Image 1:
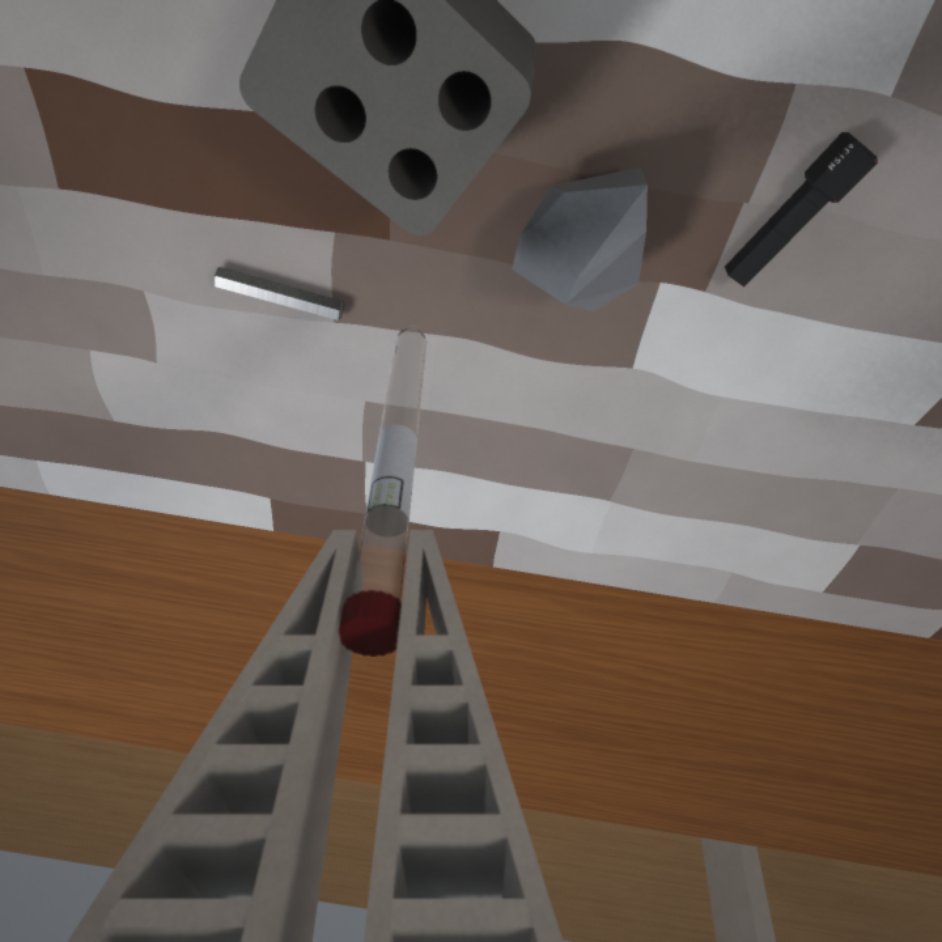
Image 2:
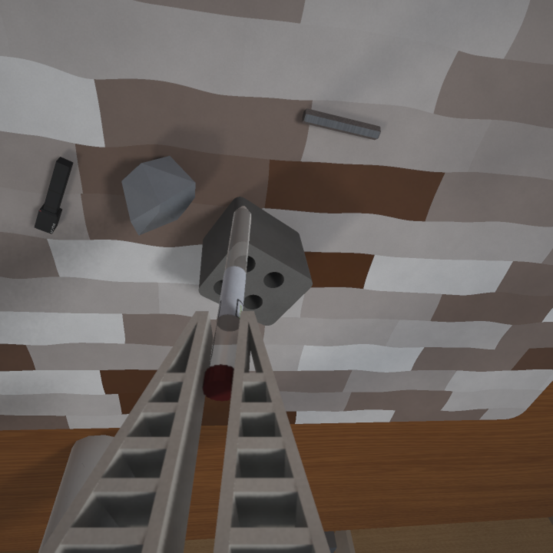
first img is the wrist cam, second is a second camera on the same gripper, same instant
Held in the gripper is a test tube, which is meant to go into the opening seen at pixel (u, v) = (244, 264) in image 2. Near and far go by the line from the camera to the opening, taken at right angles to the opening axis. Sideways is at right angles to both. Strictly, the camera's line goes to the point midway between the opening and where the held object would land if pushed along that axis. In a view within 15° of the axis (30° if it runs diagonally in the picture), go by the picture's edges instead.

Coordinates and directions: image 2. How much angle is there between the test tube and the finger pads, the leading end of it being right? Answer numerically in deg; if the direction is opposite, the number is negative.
0.0

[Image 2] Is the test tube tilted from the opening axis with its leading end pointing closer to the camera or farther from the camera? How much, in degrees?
closer, 1.6°

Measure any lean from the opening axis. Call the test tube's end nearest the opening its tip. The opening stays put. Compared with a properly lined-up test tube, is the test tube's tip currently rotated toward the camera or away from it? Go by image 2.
The tip is rotated 1.6° toward the camera.

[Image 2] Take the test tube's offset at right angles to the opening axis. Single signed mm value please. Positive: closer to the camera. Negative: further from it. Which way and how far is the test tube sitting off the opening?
38

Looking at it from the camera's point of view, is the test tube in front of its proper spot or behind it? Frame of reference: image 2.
front

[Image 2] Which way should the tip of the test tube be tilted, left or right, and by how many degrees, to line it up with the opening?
Left, 5.8 degrees

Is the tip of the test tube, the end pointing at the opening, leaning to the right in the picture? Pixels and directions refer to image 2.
Yes
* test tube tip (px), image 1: (413, 328)
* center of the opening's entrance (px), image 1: (412, 174)
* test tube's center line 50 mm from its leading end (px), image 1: (397, 440)
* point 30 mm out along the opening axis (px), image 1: (388, 223)
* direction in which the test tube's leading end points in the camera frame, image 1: [0.00, -0.65, 0.76]
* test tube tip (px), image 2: (243, 207)
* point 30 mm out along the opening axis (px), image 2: (247, 300)
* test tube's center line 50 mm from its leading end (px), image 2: (234, 275)
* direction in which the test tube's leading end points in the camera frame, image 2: [0.00, -0.65, 0.76]
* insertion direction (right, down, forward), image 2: [-0.10, -0.62, 0.78]
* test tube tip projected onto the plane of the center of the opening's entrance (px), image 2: (243, 201)
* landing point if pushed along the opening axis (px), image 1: (416, 317)

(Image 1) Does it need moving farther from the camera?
No.

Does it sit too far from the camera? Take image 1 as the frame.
Yes.
